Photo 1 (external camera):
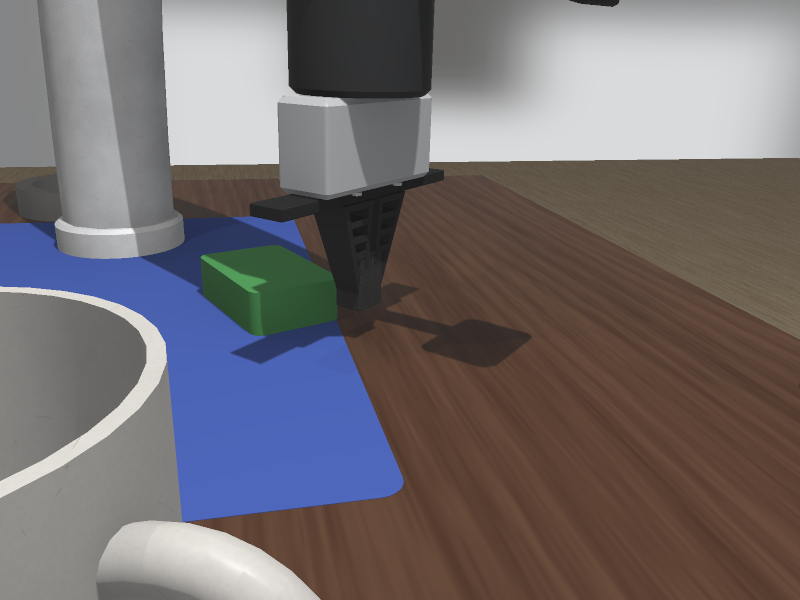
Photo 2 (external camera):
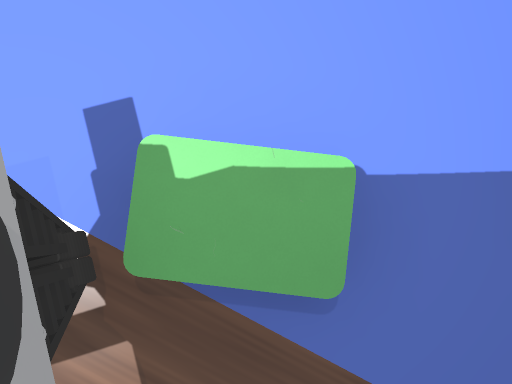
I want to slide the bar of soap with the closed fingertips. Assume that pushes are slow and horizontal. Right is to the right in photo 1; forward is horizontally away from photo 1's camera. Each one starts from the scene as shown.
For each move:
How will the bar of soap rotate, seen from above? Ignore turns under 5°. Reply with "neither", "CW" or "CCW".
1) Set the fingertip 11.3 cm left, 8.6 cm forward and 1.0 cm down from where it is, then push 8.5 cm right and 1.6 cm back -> CW
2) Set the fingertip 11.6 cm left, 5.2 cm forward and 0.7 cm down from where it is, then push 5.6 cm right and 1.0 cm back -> CW
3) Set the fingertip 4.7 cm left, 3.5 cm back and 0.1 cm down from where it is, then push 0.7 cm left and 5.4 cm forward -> neither
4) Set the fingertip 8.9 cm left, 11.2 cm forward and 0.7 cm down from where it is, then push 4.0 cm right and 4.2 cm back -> CW
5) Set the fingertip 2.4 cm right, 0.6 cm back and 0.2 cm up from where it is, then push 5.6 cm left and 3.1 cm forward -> neither
